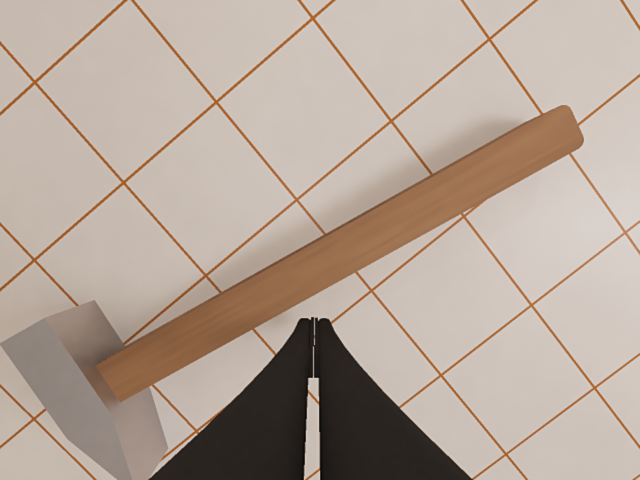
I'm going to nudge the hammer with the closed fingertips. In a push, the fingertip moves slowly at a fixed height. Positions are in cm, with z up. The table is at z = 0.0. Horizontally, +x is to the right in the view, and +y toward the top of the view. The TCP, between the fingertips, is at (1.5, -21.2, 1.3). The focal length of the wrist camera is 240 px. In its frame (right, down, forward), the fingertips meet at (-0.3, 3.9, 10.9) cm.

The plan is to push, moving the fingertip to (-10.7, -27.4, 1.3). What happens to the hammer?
It slides, and turns clockwise by about 45° (seen from above).

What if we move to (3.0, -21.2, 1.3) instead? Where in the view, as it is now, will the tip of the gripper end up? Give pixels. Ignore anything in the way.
(347, 326)

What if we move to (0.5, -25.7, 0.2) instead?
(295, 399)

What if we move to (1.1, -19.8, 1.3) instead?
(305, 294)
